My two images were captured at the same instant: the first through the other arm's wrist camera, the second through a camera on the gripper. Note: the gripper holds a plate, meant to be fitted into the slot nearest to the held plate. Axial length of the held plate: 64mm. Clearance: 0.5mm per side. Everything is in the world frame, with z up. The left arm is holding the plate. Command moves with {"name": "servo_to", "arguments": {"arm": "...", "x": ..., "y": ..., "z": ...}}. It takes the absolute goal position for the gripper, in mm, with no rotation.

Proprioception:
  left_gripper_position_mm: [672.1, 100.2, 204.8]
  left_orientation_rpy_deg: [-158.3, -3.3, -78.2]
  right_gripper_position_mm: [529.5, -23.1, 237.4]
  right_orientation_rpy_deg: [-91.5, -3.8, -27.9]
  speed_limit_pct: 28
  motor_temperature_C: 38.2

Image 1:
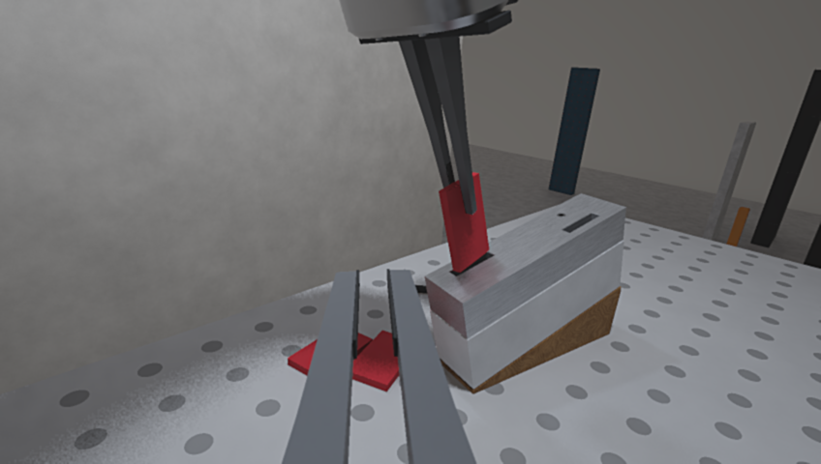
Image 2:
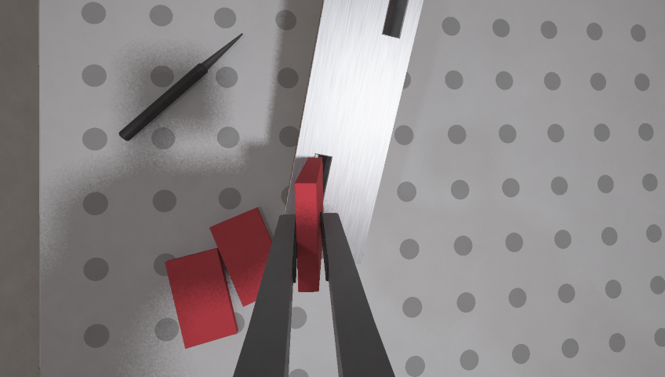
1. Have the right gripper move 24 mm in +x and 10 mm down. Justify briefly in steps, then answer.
Now at [529.5, -23.1, 237.4]
Move by [24.0, 0.0, -10.0]
x: 529.5 + 24.0 = 553.5
y: -23.1 + 0.0 = -23.1
z: 237.4 - 10.0 = 227.4
Answer: {"name": "servo_to", "arguments": {"arm": "right", "x": 553.5, "y": -23.1, "z": 227.4}}
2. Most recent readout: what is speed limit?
28%
